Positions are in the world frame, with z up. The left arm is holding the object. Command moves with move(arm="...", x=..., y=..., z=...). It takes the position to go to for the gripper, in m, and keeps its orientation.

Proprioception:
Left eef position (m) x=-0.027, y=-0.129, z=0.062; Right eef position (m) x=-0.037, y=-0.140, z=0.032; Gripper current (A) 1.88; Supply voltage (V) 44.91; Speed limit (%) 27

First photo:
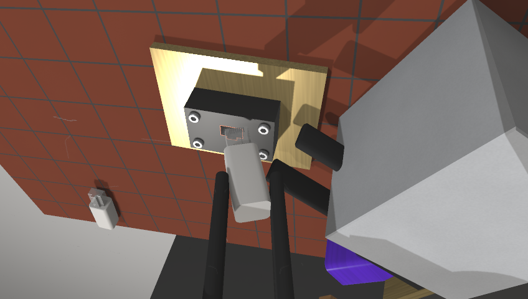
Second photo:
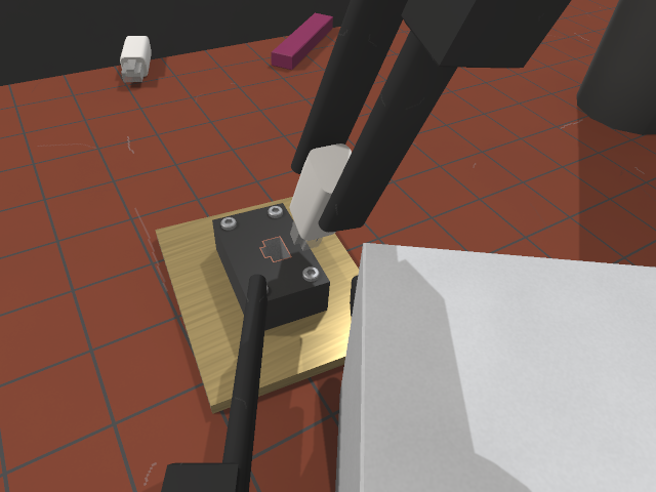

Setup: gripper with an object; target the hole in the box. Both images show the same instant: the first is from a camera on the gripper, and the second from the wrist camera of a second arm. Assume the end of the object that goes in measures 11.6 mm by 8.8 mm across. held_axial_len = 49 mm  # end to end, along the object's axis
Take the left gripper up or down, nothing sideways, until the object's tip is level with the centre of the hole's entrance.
move(arm="left", x=-0.027, y=-0.129, z=0.053)
